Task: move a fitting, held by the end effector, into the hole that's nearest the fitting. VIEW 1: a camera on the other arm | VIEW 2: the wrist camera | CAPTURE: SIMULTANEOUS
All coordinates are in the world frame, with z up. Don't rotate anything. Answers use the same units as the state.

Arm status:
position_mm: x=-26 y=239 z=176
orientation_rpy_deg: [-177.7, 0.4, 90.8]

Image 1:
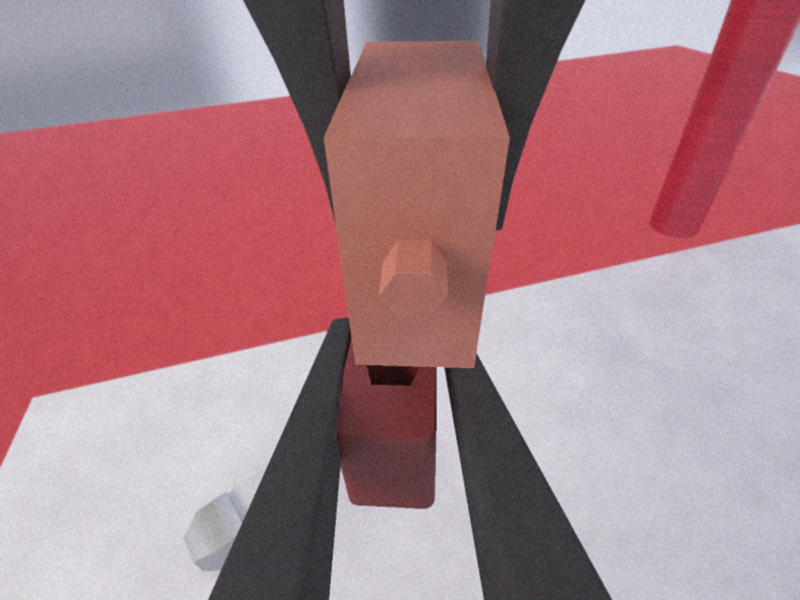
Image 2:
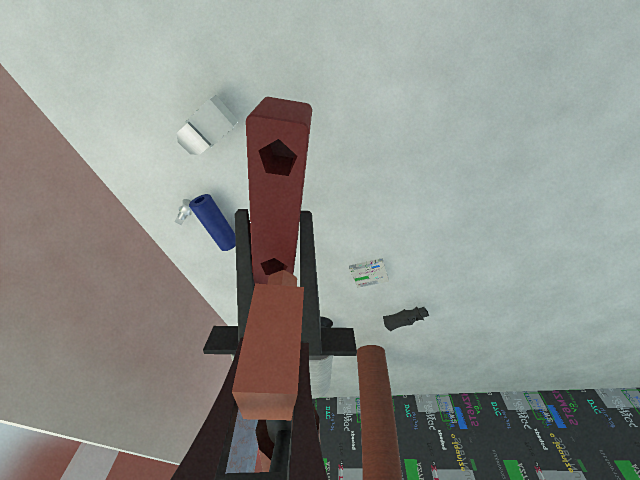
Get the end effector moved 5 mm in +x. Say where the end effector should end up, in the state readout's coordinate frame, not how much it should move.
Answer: x=-21 y=239 z=176
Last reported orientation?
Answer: [-177.7, 0.4, 90.8]
